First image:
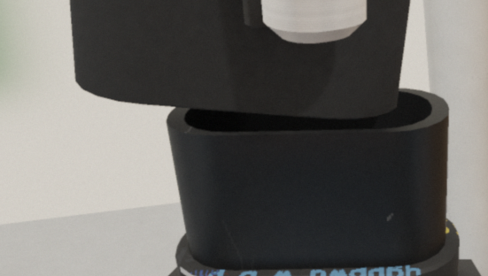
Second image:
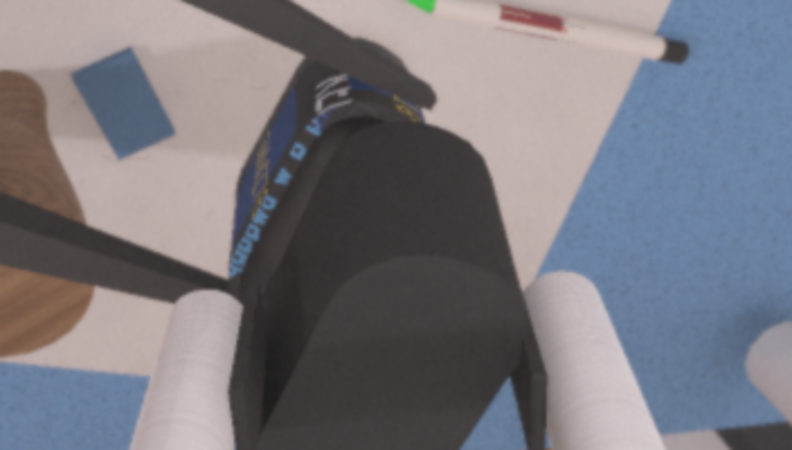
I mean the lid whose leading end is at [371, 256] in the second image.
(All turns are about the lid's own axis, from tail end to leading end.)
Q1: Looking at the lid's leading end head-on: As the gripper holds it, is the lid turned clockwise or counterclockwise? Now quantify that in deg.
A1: 25.9° counterclockwise

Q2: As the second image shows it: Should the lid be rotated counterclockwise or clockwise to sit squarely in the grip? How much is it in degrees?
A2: 25.9° counterclockwise
